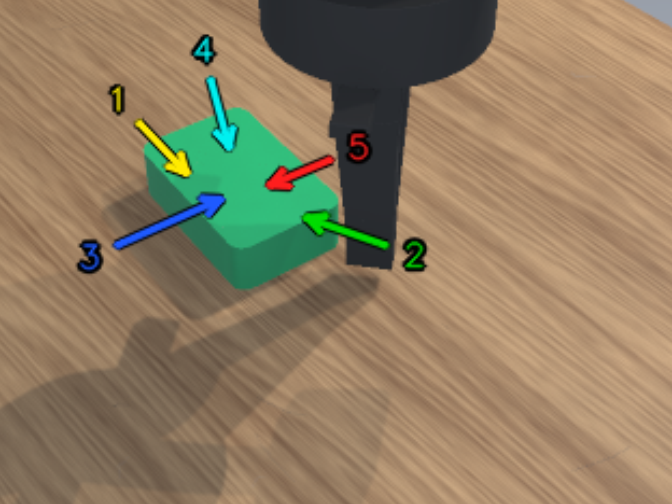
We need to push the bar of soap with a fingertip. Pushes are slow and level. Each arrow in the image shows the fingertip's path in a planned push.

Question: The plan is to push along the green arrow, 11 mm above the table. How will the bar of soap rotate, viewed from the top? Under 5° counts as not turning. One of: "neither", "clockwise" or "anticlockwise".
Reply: neither
